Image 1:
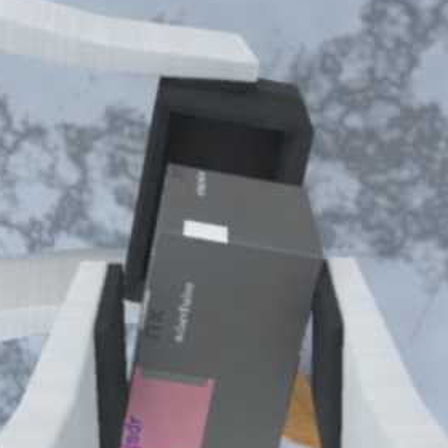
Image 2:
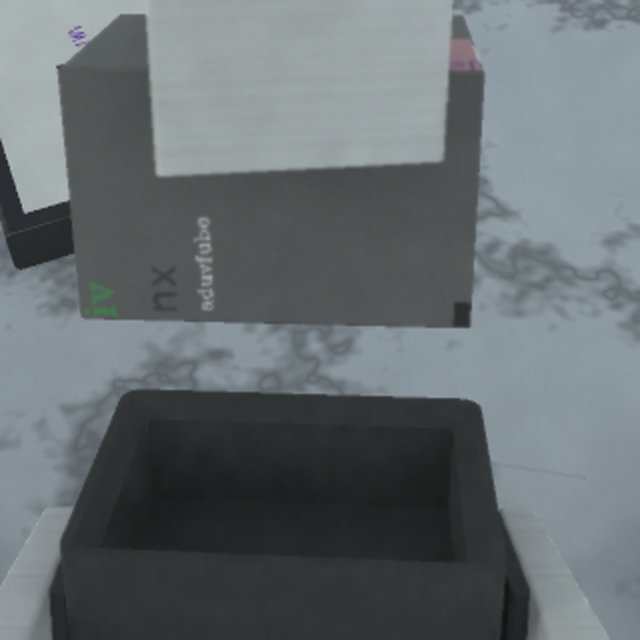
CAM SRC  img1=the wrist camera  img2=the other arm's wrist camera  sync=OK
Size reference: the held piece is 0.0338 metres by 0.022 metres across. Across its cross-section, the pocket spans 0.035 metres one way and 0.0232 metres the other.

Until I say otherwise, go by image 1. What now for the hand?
It's lined up and straight, so guide it straight in.
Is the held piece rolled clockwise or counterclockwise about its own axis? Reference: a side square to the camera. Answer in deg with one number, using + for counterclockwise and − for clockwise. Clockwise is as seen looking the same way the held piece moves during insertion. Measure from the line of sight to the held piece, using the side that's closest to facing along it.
-11
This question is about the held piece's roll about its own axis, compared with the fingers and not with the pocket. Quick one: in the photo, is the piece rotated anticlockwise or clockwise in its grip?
It's rotated clockwise in its grip.
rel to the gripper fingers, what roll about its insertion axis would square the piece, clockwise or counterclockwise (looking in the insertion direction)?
counterclockwise
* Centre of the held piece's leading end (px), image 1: [217, 272]
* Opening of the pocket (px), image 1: [215, 213]
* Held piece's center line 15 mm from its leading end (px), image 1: [217, 324]
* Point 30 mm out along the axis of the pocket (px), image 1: [216, 299]
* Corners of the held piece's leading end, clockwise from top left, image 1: [168, 163], [306, 187], [263, 375], [132, 353]
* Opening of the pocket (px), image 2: [290, 468]
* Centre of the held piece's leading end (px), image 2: [283, 271]
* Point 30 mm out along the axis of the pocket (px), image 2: [286, 197]
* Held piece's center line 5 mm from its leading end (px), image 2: [282, 223]
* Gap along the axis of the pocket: 22.3 mm
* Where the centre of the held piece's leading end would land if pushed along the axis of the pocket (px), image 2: [286, 467]
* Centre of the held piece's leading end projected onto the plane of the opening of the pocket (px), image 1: [216, 211]
